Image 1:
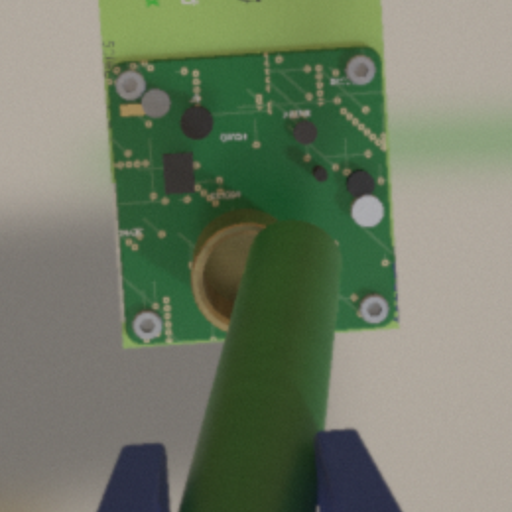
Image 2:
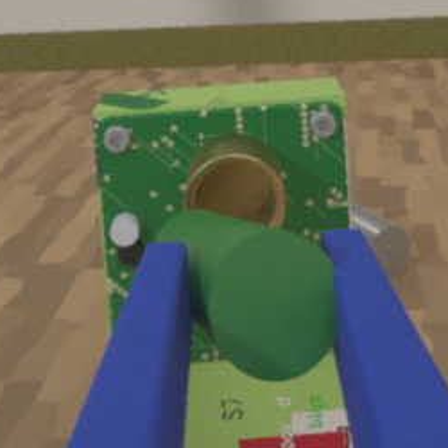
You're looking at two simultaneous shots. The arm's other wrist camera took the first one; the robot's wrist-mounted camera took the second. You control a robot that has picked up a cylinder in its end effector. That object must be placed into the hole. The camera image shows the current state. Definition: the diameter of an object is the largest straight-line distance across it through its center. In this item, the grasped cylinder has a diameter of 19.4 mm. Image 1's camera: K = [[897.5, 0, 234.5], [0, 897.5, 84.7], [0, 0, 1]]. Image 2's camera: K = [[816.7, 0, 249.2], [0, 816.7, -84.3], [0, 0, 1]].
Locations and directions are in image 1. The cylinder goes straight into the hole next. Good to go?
No. Tilt the cylinder's back end 11 deg right and 20 deg toward the top of the picture, pivoting on its tip. Move the cylinder 9 mm left and 7 mm toward the bottom of the picture. Then slide it straight in.
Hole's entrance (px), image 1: (247, 280)
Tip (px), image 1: (295, 260)
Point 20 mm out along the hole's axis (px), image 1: (251, 307)
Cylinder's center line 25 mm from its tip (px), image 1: (280, 338)
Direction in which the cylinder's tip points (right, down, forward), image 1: [0.17, -0.39, 0.91]
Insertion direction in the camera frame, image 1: [-0.02, -0.05, 1.00]
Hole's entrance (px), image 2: (235, 205)
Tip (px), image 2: (194, 254)
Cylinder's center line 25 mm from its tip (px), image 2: (212, 265)
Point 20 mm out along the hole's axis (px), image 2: (235, 242)
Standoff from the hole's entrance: 11 mm
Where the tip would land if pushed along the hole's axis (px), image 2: (196, 233)
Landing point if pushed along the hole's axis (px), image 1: (290, 248)
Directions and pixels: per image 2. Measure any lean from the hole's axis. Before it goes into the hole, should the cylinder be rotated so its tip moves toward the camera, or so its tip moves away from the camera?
It should be rotated so its tip moves toward the camera.
